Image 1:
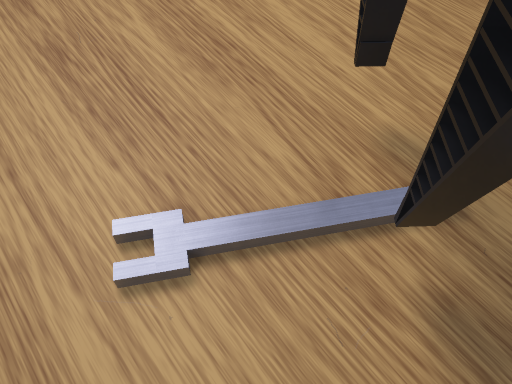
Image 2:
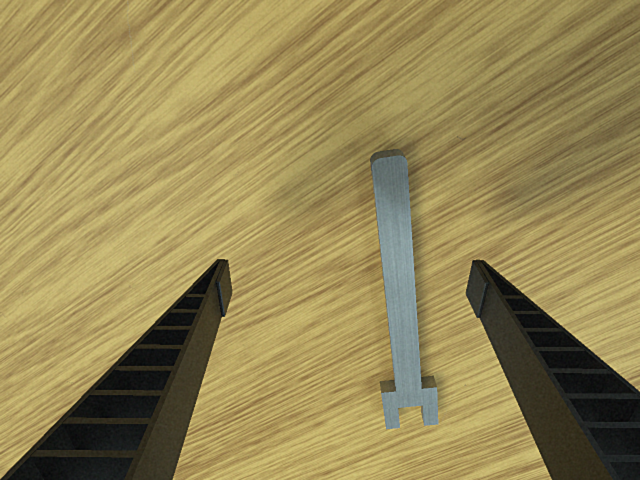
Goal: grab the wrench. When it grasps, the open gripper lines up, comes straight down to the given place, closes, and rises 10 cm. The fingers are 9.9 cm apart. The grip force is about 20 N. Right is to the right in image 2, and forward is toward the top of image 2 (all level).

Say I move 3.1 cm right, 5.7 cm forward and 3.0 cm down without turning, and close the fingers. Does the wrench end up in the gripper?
No.
